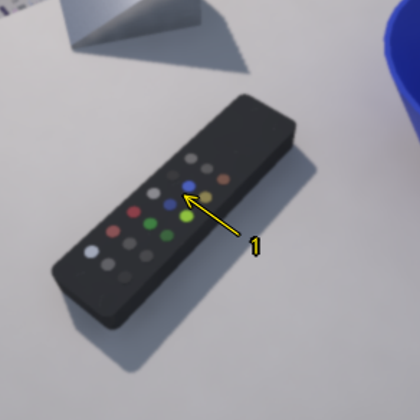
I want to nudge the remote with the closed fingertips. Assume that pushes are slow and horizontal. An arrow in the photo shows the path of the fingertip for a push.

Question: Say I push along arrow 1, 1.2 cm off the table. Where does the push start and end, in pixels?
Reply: From [238, 234] to [184, 196]

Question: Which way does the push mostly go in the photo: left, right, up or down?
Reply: left

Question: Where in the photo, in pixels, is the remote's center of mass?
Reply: [185, 200]

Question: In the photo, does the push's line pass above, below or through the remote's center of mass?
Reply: Through it

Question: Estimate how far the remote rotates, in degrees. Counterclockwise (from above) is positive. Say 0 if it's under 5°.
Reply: 0
